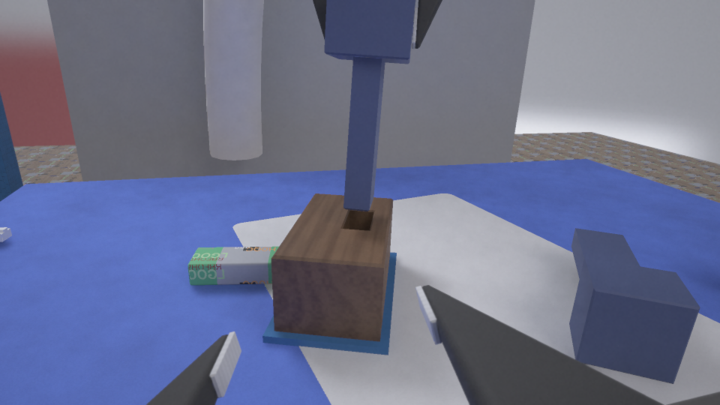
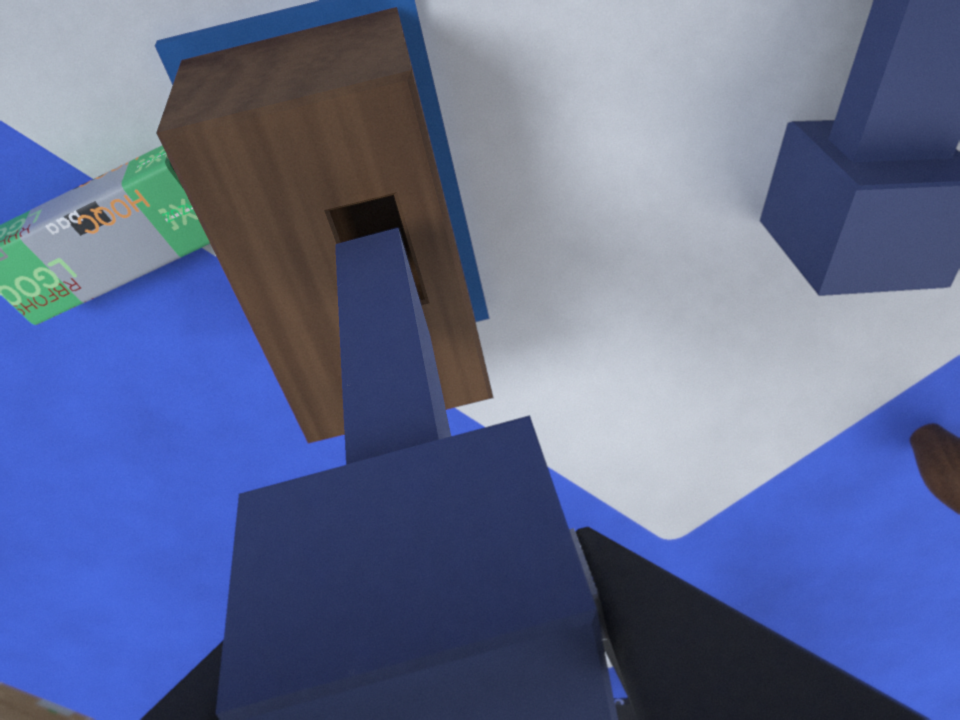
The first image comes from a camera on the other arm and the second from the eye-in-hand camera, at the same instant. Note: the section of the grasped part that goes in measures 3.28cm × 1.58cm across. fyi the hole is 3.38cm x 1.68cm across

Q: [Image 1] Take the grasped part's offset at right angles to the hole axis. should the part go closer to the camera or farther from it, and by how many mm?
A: farther from the camera, 2.2 mm
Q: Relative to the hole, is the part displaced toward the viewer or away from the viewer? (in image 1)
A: Toward the viewer
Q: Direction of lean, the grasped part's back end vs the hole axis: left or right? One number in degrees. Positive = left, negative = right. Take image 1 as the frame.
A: -2
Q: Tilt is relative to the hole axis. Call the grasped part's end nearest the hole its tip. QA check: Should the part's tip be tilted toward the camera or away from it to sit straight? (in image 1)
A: The tip should be tilted 5° away from the camera.
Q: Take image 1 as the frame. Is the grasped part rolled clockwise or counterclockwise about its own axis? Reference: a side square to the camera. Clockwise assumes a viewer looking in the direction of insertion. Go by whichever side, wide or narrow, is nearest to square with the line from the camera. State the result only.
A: clockwise
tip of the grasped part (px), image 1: [359, 204]
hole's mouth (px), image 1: [359, 218]
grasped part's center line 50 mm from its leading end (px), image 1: [365, 125]
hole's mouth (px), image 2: [379, 259]
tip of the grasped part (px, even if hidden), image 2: [384, 289]
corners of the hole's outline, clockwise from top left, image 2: [329, 212], [394, 196], [425, 301], [366, 315]
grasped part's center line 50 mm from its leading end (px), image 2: [401, 409]
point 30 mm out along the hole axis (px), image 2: [386, 328]
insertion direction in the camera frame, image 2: [-0.16, -0.64, 0.75]
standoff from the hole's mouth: 11.2 mm
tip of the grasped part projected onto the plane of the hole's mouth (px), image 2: [382, 265]
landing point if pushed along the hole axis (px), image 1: [358, 220]
